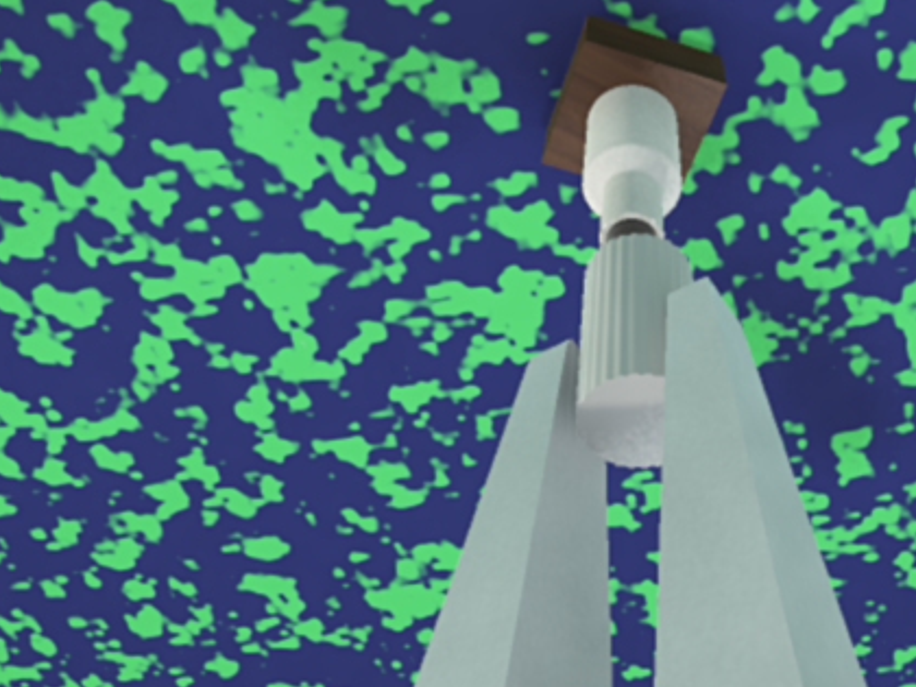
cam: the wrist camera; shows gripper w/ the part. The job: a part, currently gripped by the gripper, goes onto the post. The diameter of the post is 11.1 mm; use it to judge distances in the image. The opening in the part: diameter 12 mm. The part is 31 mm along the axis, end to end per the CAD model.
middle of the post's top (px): [631, 239]
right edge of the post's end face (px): [663, 239]
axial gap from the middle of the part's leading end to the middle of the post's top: 9.5 mm
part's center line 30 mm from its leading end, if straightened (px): [639, 417]
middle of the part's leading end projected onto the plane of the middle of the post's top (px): [638, 242]
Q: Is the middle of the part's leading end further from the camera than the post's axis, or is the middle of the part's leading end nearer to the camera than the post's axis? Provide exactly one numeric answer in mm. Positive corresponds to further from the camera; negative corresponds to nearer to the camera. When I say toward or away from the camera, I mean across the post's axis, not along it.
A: +0.5
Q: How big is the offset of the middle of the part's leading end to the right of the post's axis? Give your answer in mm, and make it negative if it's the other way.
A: +1.2
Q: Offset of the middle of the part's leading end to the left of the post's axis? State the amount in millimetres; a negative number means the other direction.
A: -1.2
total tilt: 0°
